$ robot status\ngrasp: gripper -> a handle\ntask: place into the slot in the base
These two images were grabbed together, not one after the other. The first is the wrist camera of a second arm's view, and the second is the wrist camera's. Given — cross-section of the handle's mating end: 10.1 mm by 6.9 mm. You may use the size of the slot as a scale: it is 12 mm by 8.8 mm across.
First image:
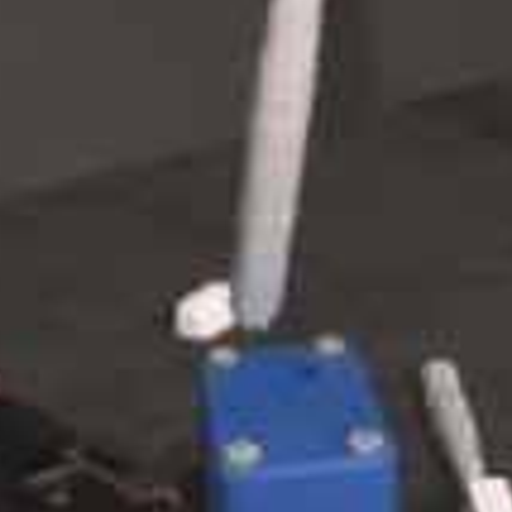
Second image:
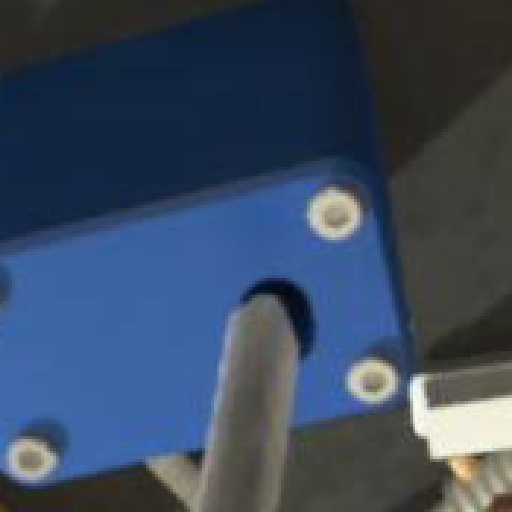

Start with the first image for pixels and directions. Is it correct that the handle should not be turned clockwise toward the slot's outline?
No

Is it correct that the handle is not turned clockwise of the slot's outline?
Yes

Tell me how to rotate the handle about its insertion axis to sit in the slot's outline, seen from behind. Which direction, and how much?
Clockwise, 4 degrees

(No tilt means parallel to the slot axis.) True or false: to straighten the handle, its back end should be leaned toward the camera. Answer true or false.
false

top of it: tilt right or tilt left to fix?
left

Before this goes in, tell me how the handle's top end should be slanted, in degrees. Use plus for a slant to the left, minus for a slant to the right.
+10°

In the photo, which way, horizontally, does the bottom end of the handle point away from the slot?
Left

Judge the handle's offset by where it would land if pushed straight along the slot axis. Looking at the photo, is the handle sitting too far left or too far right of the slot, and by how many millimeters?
Too far left, 7 mm

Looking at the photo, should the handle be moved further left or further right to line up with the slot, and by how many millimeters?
Further right, 7 mm

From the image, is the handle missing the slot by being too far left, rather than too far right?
Yes
